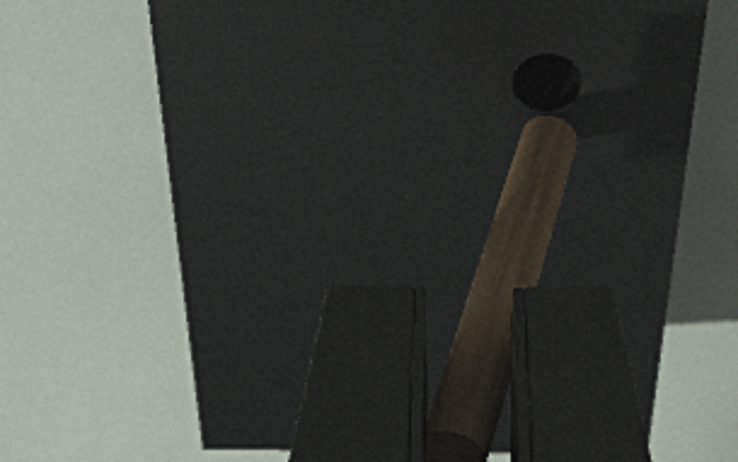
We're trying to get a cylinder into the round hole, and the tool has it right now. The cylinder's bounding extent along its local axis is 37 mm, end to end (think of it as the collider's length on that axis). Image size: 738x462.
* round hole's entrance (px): (547, 84)
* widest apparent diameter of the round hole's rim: 70 px
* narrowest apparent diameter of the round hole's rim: 57 px
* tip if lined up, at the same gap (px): (548, 101)
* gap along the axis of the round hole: 2.6 mm
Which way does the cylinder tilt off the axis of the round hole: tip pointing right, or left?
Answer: right
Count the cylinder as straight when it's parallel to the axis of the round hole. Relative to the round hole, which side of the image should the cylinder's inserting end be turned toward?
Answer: Left
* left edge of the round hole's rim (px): (512, 86)
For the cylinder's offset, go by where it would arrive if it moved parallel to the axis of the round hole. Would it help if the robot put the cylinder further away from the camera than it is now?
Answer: No
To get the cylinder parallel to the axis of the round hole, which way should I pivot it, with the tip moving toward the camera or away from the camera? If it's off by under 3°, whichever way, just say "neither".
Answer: neither
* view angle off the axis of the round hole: 35.4°
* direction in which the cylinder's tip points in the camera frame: [0.23, -0.61, 0.76]
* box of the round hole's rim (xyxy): [512, 55, 582, 112]
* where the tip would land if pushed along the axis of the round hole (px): (548, 120)
